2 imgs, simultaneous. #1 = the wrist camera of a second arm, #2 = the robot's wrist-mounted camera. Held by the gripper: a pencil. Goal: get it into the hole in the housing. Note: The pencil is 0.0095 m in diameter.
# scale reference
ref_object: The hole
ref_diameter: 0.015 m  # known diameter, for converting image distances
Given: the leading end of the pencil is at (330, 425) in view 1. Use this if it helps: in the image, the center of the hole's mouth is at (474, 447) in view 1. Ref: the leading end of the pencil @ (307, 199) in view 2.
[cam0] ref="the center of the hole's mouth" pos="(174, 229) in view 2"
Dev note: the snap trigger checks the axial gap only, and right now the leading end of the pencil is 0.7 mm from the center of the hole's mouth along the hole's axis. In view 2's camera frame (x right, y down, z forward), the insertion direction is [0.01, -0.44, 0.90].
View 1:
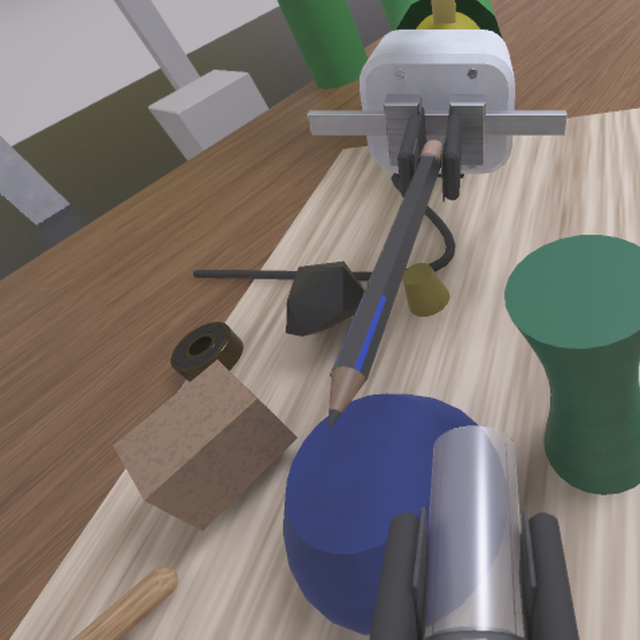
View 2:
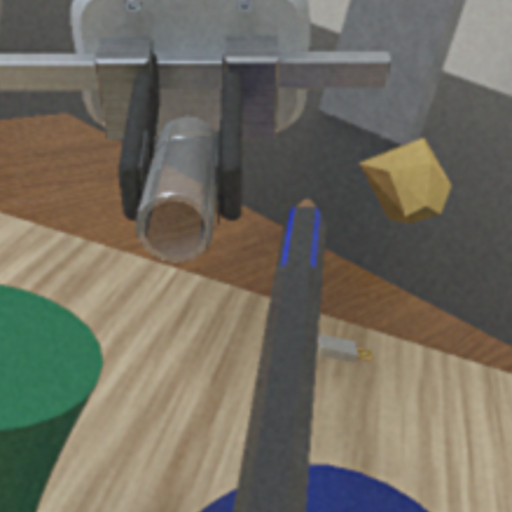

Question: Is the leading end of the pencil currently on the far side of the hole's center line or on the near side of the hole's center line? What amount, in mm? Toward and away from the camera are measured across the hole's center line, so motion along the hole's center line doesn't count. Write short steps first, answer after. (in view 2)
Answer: View 2: leading end at (307, 199), hole at (174, 229)
View 1: leading end at (330, 425), hole at (474, 447)
Let g be the gap along the axis, d the offset away from view 2's camera, and s the offset to the right in view 2
s ≈ 31.9 mm
In view 2 it looks -12.3 mm out along the axis: 0.45 g + 0.88 d - 0.15 s = -12.3
In view 1 it looks 4.7 mm out along the axis: 0.87 g - 0.5 d - 0.01 s = 4.7
Solving: g = 0.7 mm, d = -8.9 mm
Final answer: near side, 8.9 mm
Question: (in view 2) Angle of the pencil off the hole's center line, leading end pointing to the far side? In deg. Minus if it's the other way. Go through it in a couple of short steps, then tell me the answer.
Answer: If it were straight, the pencil would be seen about 25° from end-on
It's seen about 24° from end-on
Its back end leans 25 - 24 = 1° to the near side, so its leading end points to the far side
Final answer: +1
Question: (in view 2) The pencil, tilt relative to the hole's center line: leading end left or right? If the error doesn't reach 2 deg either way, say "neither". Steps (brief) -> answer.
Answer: Leading end at (307, 199)
50 mm back along its center line: (294, 309)
If it were straight, that would be at (325, 312)
The difference has a component of 31.5 px left
At about 5.45 px/mm, that's 31.5 / 5.45 = 5.8 mm
Its back end leans asin(5.8 / 50) = 7° that way, so its leading end points right
Final answer: right
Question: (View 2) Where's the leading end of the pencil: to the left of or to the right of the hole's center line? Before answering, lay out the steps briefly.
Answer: Leading end at (307, 199), hole at (174, 229)
Gap along the axis ≈ 0.7 mm
Pushed straight in, it lands at (307, 197)
Its miss has a component of 132.6 px right
Scale that way ≈ 4.16 px/mm
Offset = 132.6 / 4.16 = 31.9 mm
Final answer: right
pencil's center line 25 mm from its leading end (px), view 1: (361, 341)
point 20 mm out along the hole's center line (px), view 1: (474, 378)
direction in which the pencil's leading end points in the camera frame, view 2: [0.13, -0.43, 0.89]
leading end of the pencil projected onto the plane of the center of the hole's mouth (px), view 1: (329, 428)
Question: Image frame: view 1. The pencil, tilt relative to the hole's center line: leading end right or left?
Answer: left
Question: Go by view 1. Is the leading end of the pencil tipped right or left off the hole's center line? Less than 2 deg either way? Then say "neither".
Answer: left
